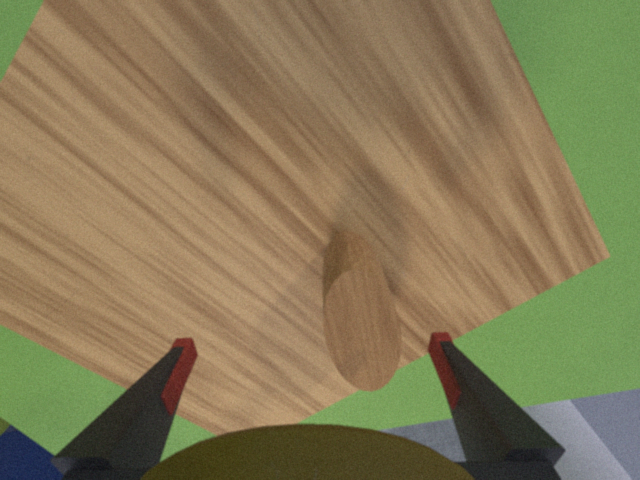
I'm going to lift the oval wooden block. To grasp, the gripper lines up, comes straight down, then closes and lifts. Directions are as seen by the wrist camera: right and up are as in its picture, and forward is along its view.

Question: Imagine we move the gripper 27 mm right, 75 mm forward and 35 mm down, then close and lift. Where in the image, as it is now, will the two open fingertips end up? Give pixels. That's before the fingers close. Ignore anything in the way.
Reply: (284, 357) and (427, 354)

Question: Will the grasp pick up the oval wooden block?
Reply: No.

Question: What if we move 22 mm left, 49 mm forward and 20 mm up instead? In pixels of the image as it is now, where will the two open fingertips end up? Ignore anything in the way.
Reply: (194, 281) and (359, 277)

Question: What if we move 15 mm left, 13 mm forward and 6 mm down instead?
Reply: (176, 349) and (385, 344)
